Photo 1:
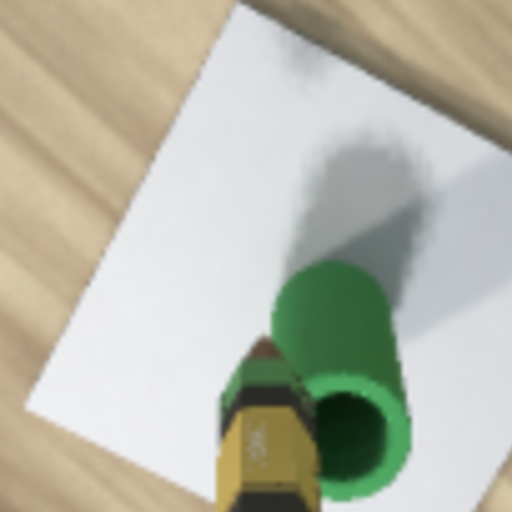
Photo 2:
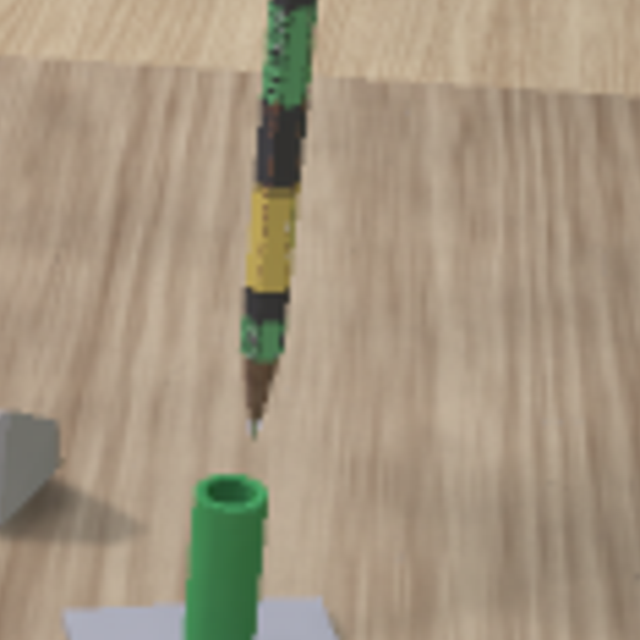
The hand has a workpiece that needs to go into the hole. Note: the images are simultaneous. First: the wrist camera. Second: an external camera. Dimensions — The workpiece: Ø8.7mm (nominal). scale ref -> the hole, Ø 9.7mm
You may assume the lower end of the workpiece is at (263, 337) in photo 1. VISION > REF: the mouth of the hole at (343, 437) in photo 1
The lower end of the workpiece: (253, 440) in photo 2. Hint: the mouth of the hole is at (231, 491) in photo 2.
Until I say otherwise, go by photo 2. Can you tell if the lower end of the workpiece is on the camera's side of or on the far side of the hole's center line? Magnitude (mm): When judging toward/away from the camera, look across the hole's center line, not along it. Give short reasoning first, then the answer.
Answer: Photo 2: leading end at (253, 440), hole at (231, 491)
Photo 1: leading end at (263, 337), hole at (343, 437)
Let g be the gap along the axis, d the offset away from photo 2's camera, and s the offset to the right in photo 2
s ≈ 3.3 mm
In photo 2 it looks 9.9 mm out along the axis: 0.87 g + 0.5 d = 9.9
In photo 1 it looks -10.8 mm out along the axis: 0.33 g - 0.7 d - 0.63 s = -10.8
Solving: g = 3.3 mm, d = 14.0 mm
Final answer: far side, 14.0 mm

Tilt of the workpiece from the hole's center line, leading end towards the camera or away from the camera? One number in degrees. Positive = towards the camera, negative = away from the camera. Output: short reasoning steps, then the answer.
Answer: If it were straight, the workpiece would be seen about 61° from end-on
It's seen about 61° from end-on
Its tail end leans 61 - 61 = 0°
Final answer: 0

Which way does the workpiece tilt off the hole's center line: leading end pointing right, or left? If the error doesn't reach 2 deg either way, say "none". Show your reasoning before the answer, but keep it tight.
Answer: Leading end at (253, 440)
50 mm back along its center line: (275, 195)
If it were straight, that would be at (275, 195)
The difference has a component of 0.5 px right
At about 5.49 px/mm, that's 0.5 / 5.49 = 0.1 mm
Its tail end leans asin(0.1 / 50) = 0° that way
Final answer: none
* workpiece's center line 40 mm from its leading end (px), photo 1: (268, 477)
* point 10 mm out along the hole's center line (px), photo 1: (346, 471)
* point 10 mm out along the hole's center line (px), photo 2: (235, 444)
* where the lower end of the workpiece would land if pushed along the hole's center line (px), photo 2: (251, 455)
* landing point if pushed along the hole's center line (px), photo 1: (263, 327)
